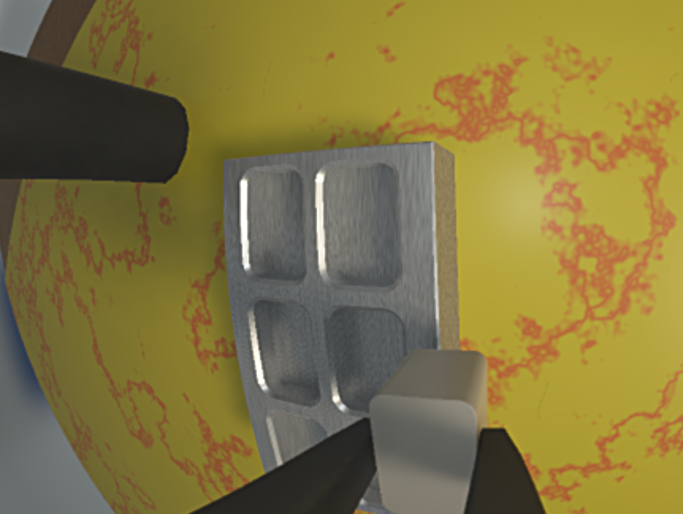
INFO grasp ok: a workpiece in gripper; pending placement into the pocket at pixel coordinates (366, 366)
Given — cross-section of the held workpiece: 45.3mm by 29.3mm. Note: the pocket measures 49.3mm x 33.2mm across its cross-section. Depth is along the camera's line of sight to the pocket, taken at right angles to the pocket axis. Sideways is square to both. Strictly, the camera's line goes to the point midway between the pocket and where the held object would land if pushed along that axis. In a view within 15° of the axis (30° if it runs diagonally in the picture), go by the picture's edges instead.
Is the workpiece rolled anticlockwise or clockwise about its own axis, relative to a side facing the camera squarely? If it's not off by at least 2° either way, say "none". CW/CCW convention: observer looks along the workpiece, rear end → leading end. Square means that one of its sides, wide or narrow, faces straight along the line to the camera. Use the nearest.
anticlockwise
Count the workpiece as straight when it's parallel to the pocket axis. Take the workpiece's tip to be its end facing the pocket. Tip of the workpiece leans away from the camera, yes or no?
Yes
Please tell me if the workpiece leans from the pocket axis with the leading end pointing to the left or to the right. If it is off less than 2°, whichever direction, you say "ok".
ok
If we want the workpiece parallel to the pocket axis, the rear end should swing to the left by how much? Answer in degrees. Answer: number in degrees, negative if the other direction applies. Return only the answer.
1
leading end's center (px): [447, 404]
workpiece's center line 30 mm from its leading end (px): [430, 448]
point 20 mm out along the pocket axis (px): [345, 386]
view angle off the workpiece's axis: 30°
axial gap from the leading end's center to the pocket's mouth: 14 mm
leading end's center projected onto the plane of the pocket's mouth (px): [454, 388]
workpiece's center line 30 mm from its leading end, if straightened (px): [427, 450]
